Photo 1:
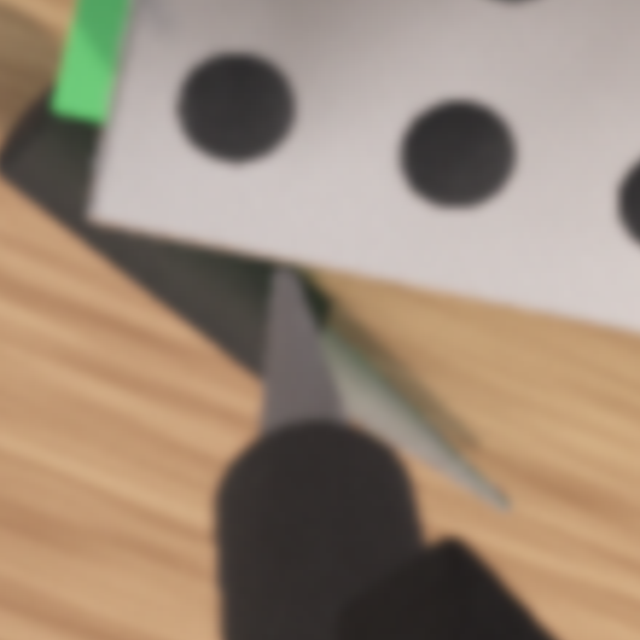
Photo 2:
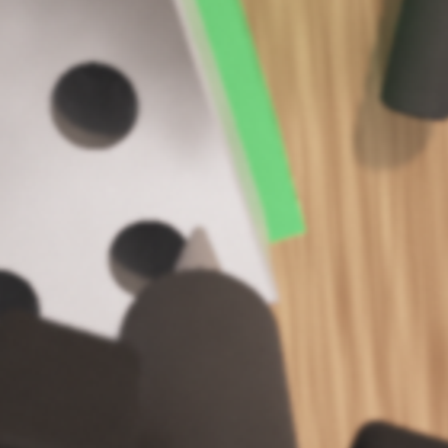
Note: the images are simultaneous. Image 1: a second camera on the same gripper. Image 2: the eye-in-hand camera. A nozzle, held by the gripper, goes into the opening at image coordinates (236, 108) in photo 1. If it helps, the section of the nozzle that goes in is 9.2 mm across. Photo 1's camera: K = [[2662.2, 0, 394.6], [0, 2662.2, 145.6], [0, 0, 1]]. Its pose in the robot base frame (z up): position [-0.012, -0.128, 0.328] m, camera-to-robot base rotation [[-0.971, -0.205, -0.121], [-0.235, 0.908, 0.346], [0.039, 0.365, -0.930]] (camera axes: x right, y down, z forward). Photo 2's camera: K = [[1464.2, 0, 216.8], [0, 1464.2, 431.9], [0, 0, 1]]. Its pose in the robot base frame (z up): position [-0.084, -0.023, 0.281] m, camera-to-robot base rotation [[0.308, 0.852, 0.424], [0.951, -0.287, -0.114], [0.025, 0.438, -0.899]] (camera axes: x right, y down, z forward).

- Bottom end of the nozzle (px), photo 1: (284, 277)
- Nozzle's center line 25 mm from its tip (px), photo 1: (302, 416)
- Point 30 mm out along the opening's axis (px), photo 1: (230, 242)
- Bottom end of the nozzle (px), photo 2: (198, 233)
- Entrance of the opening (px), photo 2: (149, 260)
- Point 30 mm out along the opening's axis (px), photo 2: (145, 352)
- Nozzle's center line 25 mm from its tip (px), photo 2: (199, 299)
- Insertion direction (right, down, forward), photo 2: [-0.02, -0.44, 0.90]
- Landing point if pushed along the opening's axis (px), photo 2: (197, 193)
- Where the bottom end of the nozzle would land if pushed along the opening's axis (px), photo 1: (284, 207)
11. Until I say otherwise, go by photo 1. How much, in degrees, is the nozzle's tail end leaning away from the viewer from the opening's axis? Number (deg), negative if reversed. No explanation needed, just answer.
1
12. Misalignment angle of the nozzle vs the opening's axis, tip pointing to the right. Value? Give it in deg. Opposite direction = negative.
-3
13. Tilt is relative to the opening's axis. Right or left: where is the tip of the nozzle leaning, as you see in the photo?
left
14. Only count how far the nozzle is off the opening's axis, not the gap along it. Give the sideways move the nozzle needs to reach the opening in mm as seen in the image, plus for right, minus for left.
-4.5 mm
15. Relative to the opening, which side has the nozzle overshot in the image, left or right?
Right
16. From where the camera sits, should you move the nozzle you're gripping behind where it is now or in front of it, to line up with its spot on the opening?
In front
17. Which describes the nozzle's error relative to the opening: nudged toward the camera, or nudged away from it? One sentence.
It's nudged away from the camera.
